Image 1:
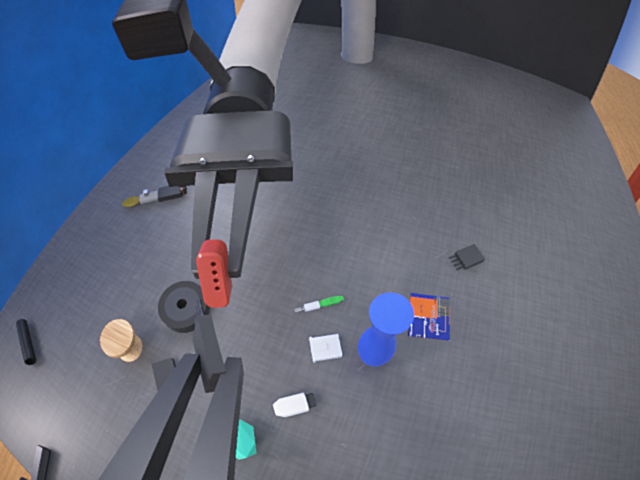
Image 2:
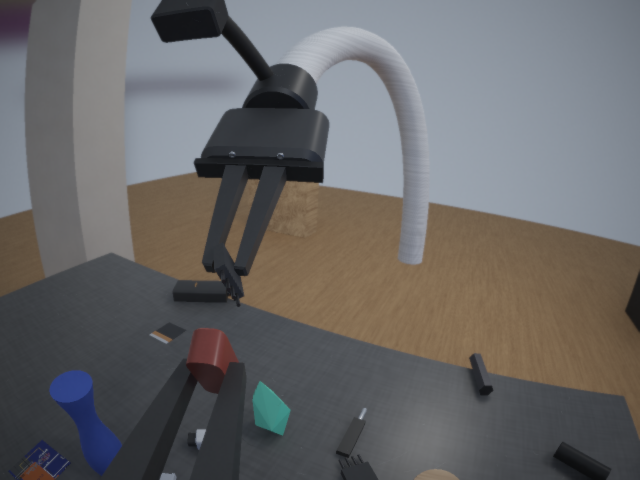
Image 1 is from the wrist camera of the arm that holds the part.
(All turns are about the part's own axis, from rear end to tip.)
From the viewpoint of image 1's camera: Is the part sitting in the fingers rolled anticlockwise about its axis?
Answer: No
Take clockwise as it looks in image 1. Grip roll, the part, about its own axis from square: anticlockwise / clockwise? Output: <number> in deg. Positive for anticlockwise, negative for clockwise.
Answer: -24
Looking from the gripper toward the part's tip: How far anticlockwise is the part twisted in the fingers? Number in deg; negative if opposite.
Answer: -24
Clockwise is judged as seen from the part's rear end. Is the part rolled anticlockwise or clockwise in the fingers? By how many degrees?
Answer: Clockwise, 24 degrees
